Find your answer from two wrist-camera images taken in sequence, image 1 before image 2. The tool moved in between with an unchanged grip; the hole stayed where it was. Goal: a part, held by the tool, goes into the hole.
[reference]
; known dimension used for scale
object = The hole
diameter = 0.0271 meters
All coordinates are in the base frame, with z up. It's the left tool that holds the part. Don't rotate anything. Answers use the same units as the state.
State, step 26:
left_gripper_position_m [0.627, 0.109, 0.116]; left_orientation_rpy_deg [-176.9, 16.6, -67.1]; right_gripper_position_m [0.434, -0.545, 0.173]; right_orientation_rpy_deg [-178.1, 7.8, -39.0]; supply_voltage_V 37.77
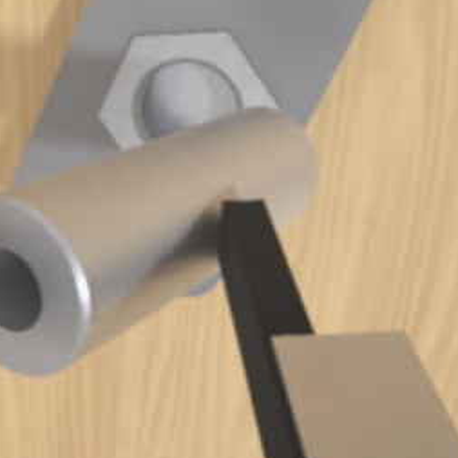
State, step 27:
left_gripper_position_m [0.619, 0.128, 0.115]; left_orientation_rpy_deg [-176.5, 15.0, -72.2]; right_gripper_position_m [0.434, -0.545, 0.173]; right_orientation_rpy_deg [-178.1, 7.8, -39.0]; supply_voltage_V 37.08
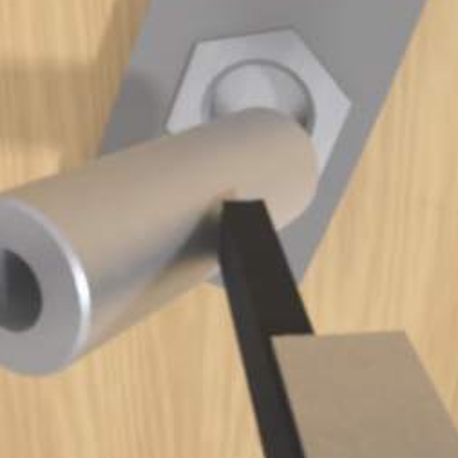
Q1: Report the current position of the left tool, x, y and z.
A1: [0.619, 0.128, 0.115]
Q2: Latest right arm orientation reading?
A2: [-178.1, 7.8, -39.0]
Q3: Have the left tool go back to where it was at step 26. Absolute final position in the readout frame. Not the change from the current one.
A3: [0.627, 0.109, 0.116]
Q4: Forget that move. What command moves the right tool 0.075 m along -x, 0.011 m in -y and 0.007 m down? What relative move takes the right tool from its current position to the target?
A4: [-0.075, -0.011, -0.007]
